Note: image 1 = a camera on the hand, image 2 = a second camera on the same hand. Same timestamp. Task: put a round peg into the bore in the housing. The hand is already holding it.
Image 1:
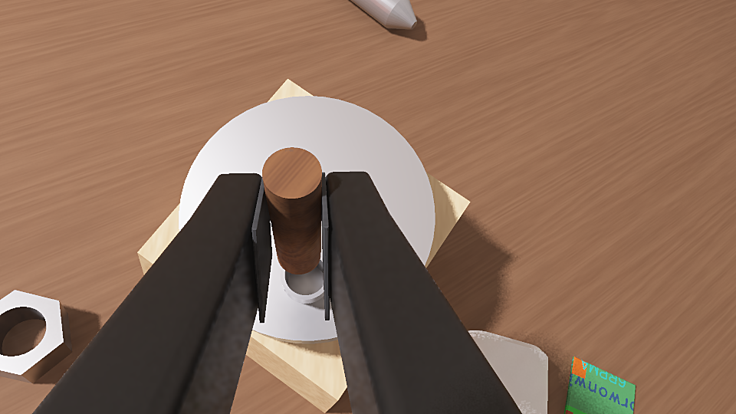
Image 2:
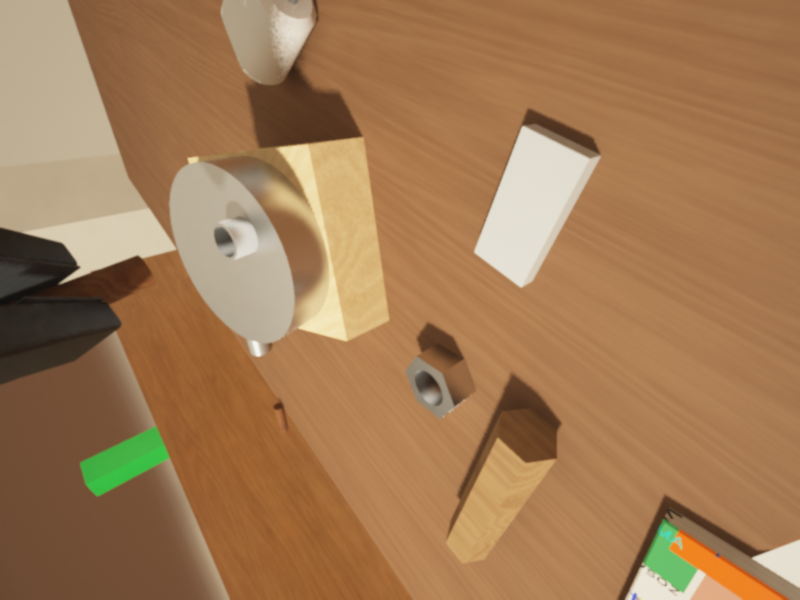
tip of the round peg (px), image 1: (299, 253)
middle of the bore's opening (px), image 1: (305, 274)
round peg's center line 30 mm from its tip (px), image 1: (294, 196)
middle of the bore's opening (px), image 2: (224, 241)
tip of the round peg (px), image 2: (146, 270)
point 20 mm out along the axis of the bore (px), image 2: (172, 258)
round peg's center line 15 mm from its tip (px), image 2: (94, 290)
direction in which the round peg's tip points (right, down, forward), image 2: [0.65, -0.47, 0.60]
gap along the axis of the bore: 29.3 mm
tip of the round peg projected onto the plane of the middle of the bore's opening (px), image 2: (225, 243)
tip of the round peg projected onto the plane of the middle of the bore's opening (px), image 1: (302, 274)

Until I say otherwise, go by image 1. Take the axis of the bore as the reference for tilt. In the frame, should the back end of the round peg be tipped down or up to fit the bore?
down

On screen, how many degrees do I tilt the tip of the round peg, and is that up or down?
10°, up

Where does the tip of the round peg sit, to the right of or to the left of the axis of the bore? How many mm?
left, 0.9 mm

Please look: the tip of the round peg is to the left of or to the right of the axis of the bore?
left

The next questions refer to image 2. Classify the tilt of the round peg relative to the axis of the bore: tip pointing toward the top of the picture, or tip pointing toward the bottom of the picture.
up

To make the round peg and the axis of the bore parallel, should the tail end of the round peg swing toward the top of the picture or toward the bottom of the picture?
up
